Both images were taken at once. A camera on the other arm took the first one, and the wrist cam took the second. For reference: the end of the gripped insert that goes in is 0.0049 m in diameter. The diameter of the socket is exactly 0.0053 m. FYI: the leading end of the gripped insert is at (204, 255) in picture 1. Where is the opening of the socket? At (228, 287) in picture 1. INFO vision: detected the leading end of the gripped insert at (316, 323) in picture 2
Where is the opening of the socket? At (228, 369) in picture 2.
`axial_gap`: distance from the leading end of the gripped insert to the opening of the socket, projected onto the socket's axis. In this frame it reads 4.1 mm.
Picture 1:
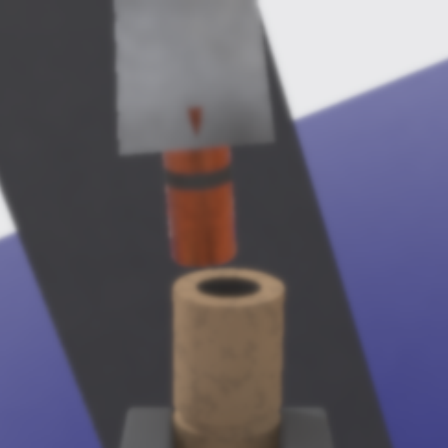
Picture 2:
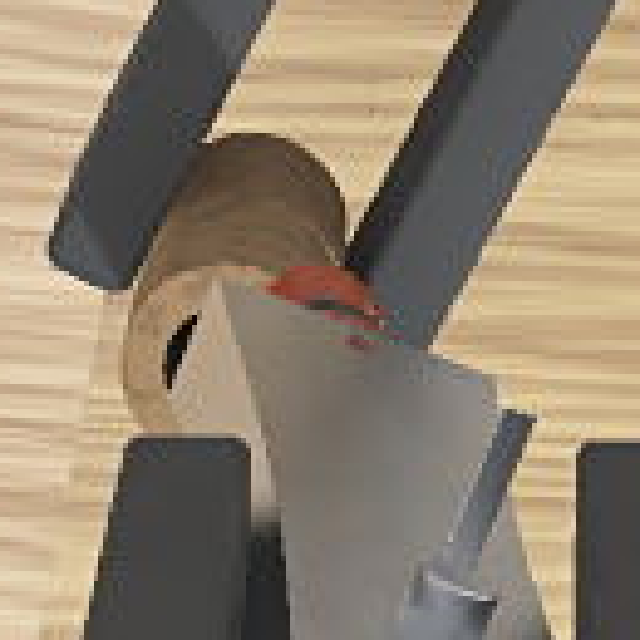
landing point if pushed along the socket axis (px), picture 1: (203, 306)
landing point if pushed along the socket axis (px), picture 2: (319, 295)
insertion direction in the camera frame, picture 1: [-0.01, 0.90, 0.43]

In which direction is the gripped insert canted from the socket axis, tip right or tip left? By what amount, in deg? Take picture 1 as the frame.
right, 4°

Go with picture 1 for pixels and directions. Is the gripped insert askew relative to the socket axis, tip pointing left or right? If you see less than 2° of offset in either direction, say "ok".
right
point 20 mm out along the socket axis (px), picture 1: (231, 31)
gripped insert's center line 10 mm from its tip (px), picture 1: (194, 127)

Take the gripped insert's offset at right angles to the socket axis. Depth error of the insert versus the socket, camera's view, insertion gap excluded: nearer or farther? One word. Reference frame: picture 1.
nearer

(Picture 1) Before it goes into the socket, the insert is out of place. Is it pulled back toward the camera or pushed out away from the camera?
Pulled back
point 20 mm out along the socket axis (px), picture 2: (203, 528)
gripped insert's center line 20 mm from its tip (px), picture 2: (352, 471)

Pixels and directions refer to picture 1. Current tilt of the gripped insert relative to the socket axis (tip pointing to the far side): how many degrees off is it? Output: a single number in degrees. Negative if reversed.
3

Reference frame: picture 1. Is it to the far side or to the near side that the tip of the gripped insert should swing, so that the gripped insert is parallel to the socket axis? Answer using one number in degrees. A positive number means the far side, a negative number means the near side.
-3
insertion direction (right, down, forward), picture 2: [0.01, -0.32, 0.95]

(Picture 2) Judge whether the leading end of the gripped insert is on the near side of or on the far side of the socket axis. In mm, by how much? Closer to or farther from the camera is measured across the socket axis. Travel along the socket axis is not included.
near side, 3.5 mm
